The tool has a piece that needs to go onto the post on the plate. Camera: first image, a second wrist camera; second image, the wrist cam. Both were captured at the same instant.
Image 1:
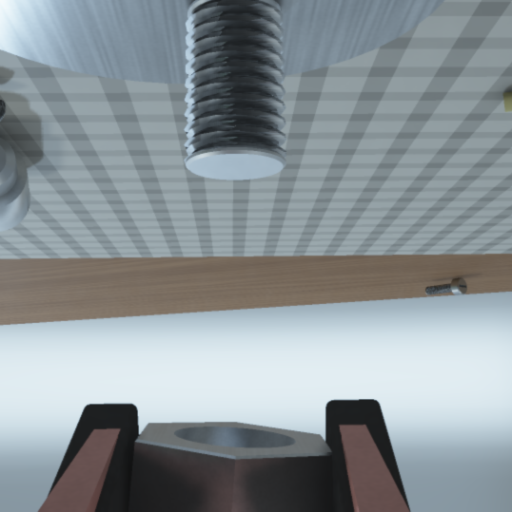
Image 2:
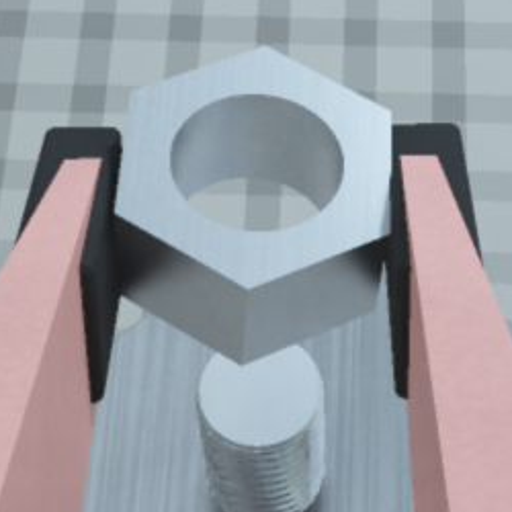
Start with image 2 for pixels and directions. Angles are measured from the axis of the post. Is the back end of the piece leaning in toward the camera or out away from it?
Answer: away
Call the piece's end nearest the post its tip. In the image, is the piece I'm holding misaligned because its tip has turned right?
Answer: No
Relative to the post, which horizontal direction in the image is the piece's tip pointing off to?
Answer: Left
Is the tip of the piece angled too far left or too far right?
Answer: Too far left
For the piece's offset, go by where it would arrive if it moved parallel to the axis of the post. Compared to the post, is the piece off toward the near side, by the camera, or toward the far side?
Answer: Toward the near side, 1.3 mm.
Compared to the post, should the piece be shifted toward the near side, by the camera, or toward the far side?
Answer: Toward the far side, 1.3 mm.
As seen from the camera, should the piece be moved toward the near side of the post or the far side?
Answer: far
